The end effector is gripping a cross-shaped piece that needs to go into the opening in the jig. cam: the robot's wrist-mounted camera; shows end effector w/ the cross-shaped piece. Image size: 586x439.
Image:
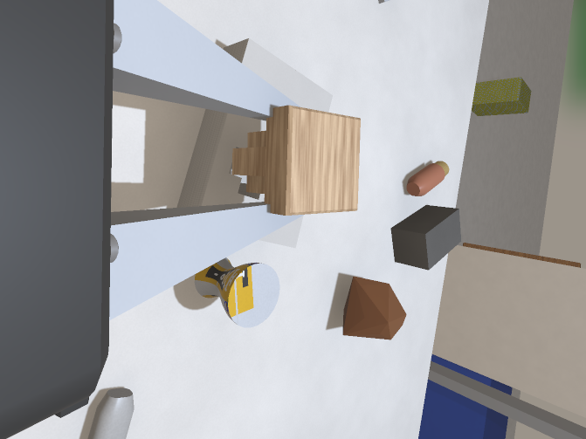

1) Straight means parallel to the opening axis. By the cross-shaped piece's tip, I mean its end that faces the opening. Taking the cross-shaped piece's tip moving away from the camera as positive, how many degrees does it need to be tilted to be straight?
-2°

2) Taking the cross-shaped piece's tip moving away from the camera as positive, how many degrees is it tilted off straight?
2°

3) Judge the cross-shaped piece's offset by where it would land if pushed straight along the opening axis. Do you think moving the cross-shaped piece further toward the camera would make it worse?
Yes

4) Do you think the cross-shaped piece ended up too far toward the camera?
Yes

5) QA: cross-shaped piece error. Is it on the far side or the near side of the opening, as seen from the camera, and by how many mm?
Near side, 6.9 mm

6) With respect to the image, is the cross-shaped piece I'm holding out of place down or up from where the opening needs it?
up

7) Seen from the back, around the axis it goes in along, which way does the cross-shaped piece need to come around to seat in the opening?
Clockwise

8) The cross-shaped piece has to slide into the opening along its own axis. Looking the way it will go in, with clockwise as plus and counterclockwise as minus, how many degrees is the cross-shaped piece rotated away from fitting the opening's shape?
-16°

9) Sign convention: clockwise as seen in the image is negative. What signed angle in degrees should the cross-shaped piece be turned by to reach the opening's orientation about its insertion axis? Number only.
-16
